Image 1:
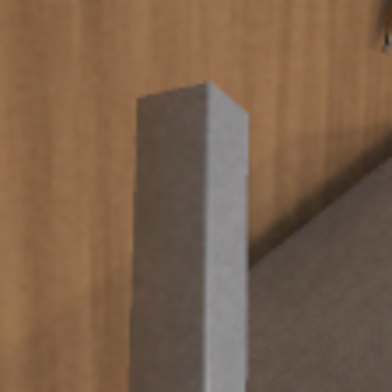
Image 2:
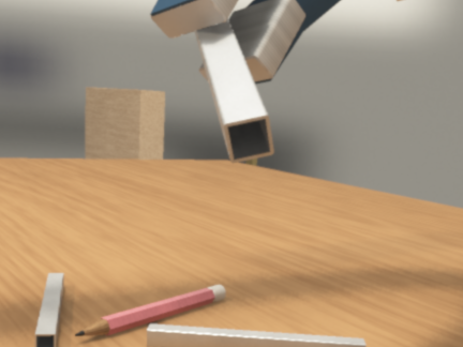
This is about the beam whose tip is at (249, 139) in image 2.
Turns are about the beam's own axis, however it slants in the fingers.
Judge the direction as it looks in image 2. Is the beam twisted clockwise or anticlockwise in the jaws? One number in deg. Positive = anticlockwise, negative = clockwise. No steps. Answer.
-29
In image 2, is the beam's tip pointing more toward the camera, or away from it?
Toward
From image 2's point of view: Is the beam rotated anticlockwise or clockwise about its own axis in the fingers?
Clockwise
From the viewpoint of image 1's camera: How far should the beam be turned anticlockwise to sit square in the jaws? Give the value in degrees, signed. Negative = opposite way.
-29
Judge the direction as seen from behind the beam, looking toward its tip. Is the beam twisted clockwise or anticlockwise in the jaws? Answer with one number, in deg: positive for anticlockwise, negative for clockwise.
29
